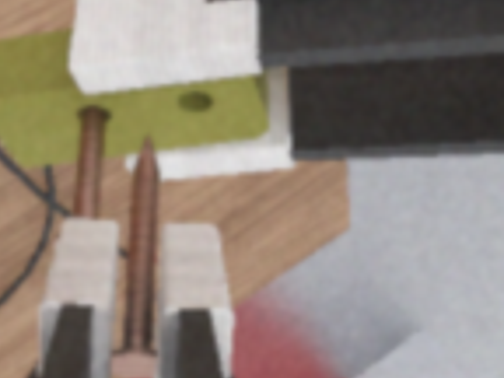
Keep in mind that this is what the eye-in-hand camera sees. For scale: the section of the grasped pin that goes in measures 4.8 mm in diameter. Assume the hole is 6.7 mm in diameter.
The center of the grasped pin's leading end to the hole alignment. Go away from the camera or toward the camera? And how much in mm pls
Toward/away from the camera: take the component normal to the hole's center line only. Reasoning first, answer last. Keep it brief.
Leading end at (148, 135), hole at (195, 102)
Gap along the axis ≈ 10.9 mm
Pushed straight in, it lands at (150, 84)
Its miss has a component of 16.2 px toward the camera
Scale that way ≈ 3.16 px/mm
Offset = 16.2 / 3.16 = 5.1 mm
So: 5.1 mm away
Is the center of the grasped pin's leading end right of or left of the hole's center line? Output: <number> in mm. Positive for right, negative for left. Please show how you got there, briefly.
Leading end at (148, 135), hole at (195, 102)
Gap along the axis ≈ 10.9 mm
Pushed straight in, it lands at (150, 84)
Its miss has a component of 44.9 px left
Scale that way ≈ 5.53 px/mm
Offset = 44.9 / 5.53 = 8.1 mm
So: -8.1
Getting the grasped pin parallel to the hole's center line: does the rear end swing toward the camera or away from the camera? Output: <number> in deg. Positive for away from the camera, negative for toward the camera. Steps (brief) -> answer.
If it were straight, the grasped pin would be seen about 58° from end-on
It's seen about 57° from end-on
Its rear end leans 58 - 57 = 1° toward the camera, so its leading end points away from the camera
So: 1
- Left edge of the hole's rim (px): (176, 101)
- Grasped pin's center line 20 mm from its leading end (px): (142, 239)
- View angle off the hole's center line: 56°
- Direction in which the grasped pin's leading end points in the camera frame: [0.02, -0.83, 0.56]
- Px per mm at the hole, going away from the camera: 3.1
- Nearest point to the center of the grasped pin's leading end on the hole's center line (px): (194, 152)
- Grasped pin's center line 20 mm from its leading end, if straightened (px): (143, 239)
